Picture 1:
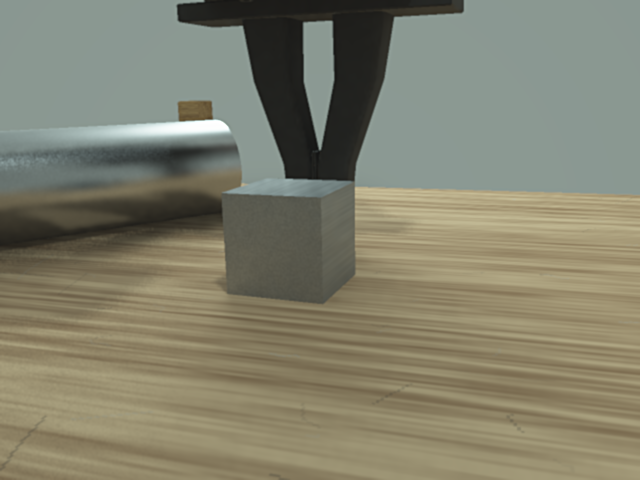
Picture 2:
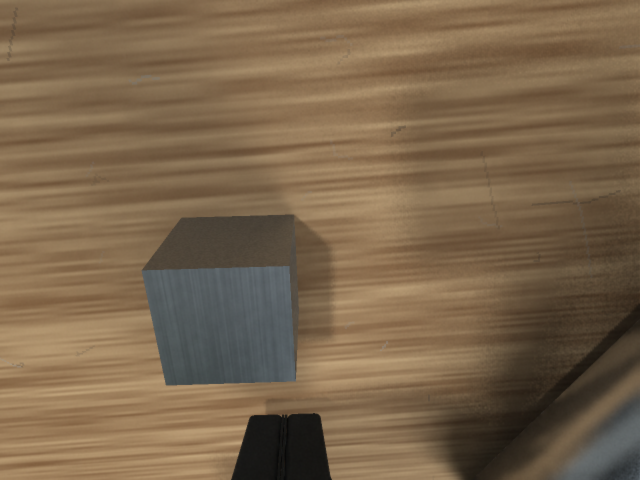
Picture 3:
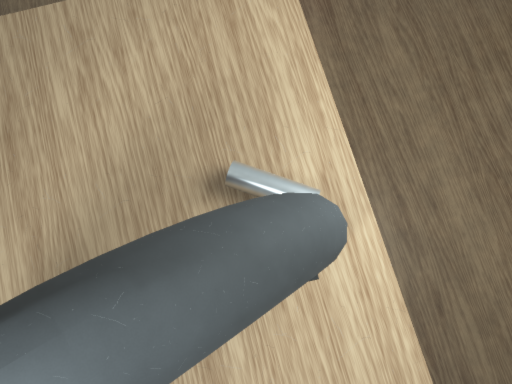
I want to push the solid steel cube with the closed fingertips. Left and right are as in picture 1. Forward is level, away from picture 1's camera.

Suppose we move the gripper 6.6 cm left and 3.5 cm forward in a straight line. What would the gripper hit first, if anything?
The solid steel rod
